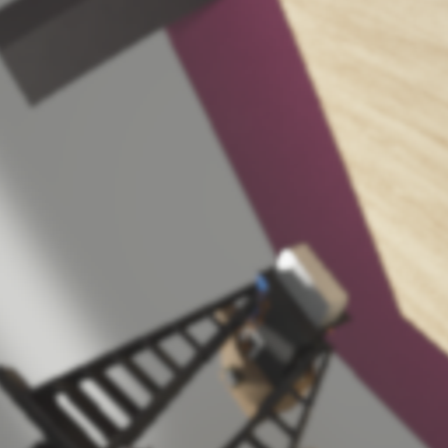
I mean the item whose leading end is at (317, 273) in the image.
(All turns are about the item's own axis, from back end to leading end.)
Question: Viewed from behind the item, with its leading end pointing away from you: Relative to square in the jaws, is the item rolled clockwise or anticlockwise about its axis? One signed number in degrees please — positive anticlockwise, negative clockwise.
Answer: 13
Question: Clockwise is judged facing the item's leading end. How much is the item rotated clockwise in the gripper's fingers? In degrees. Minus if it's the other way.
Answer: 13
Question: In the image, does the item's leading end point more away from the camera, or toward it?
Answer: Toward
